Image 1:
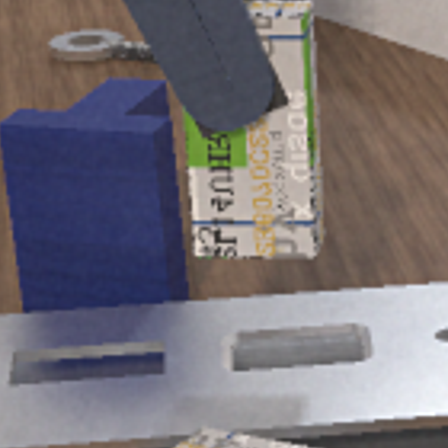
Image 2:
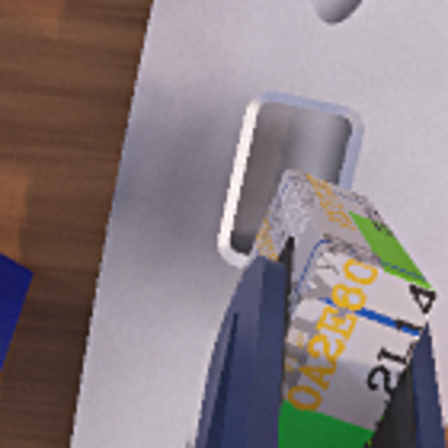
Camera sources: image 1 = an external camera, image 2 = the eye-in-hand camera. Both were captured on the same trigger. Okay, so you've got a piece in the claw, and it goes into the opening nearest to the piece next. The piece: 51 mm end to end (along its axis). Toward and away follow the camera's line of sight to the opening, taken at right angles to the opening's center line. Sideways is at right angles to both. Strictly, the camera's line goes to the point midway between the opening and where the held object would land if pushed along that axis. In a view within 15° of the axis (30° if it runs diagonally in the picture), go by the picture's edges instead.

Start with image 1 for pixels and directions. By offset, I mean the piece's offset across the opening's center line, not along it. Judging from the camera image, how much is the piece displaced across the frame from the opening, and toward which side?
6 mm toward the left
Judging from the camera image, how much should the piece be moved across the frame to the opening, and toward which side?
6 mm toward the right
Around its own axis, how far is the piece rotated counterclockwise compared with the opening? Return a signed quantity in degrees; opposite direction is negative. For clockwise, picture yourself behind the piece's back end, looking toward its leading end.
-10
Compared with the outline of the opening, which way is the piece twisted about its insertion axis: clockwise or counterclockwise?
It's twisted clockwise.
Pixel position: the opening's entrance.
(296, 346)
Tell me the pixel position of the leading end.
(260, 245)
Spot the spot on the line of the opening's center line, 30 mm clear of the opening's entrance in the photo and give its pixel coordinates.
(286, 217)
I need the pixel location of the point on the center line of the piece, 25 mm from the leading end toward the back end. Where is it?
(252, 132)
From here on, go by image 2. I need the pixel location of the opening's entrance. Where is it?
(291, 187)
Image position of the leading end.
(298, 256)
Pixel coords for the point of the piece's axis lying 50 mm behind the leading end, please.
(337, 366)
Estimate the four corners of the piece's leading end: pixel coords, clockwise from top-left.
(286, 165), (372, 200), (309, 344), (225, 313)
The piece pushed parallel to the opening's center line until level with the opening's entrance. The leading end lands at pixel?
(282, 219)
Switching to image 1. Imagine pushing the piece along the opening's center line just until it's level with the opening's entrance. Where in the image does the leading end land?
(268, 348)
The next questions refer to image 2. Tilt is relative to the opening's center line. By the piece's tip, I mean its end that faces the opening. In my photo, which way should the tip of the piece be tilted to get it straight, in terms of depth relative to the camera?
Toward the camera
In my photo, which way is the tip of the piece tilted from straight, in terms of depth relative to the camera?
Away from the camera
